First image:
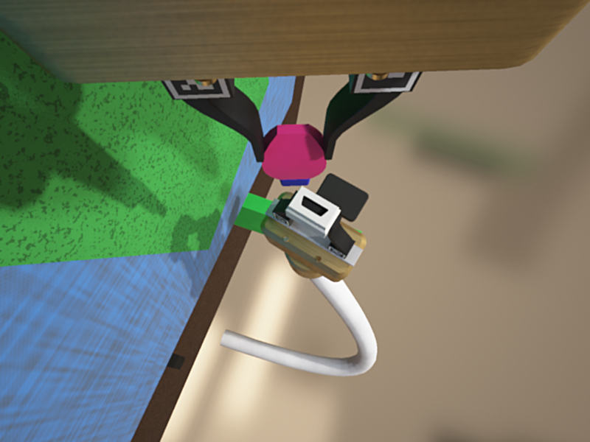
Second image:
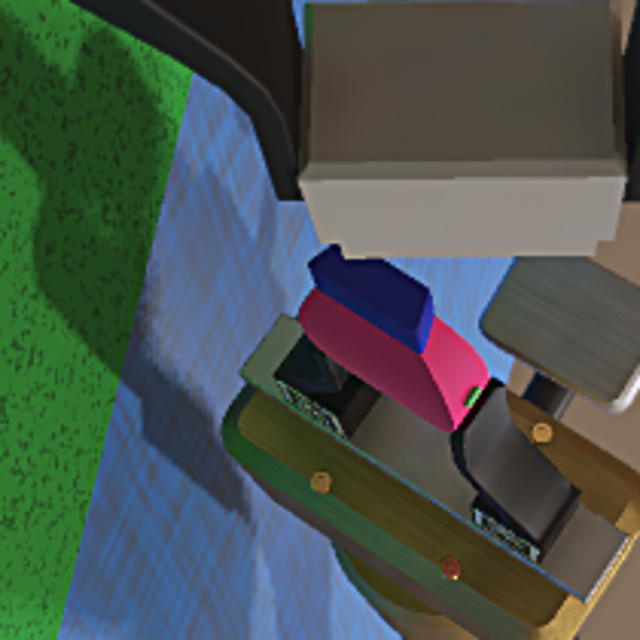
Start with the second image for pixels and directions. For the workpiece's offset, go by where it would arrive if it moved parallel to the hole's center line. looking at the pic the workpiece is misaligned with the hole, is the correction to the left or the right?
to the right
